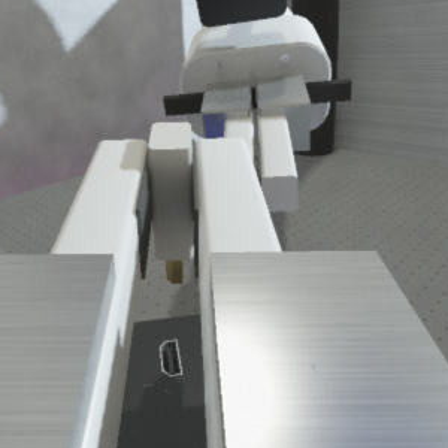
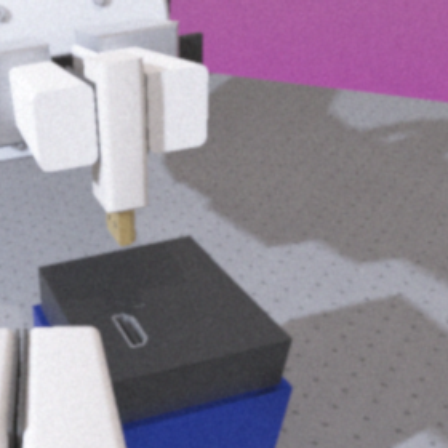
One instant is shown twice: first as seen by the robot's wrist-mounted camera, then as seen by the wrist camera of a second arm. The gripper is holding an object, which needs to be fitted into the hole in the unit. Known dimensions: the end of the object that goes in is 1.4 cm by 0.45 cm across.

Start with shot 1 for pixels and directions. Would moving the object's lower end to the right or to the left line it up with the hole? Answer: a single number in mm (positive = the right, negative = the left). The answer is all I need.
-3.4
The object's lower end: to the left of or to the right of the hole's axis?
Right
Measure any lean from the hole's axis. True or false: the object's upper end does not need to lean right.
true
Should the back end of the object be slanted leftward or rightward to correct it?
It should be slanted leftward.
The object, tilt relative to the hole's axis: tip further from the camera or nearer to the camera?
Further
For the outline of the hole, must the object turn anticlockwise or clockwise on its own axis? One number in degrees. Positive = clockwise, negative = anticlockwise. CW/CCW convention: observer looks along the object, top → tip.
-7.5
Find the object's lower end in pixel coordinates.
(175, 267)
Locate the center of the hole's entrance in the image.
(170, 357)
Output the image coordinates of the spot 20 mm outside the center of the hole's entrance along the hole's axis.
(165, 300)
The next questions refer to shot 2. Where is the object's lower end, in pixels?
(122, 236)
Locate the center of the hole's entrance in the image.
(130, 329)
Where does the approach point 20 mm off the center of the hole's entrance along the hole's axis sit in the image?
(133, 268)
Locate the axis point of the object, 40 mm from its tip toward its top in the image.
(112, 57)
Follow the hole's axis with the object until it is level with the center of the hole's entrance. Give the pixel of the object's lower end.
(119, 332)
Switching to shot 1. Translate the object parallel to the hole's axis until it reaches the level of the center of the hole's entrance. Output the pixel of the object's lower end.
(181, 356)
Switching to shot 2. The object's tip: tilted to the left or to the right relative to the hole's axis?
Right
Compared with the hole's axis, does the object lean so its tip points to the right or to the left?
Right
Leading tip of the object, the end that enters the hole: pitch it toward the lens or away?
Away
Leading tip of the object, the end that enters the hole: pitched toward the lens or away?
Toward the lens
